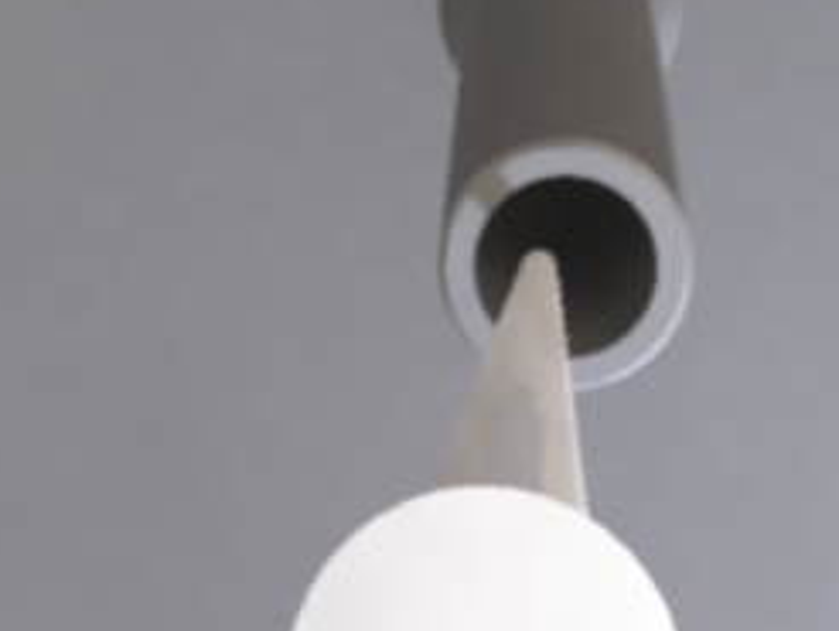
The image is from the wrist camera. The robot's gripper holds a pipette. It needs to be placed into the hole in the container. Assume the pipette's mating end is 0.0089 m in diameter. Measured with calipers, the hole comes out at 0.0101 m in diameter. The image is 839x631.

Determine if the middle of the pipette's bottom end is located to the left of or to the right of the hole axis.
Left
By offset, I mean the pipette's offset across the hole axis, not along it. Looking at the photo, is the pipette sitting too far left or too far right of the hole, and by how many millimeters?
Too far left, 1 mm
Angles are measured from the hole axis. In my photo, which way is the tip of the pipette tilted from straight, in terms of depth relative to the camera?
Away from the camera
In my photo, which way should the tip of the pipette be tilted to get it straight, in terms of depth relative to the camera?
Toward the camera
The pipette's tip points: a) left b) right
b
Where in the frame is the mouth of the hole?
(565, 266)
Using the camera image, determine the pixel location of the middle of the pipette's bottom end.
(538, 267)
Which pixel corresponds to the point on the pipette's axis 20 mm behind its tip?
(522, 394)
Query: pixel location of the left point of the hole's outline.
(472, 267)
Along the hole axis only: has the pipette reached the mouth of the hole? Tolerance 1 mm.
Yes
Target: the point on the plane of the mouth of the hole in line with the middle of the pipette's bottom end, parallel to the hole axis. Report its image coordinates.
(538, 266)
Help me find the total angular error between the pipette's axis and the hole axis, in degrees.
3
